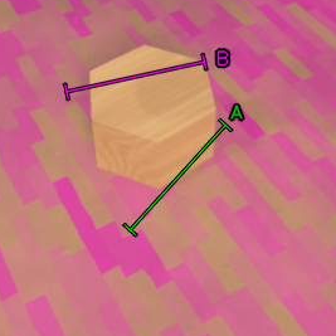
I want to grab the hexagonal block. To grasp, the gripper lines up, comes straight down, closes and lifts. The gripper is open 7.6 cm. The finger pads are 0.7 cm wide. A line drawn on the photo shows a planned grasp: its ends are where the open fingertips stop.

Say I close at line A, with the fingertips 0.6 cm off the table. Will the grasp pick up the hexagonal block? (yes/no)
no
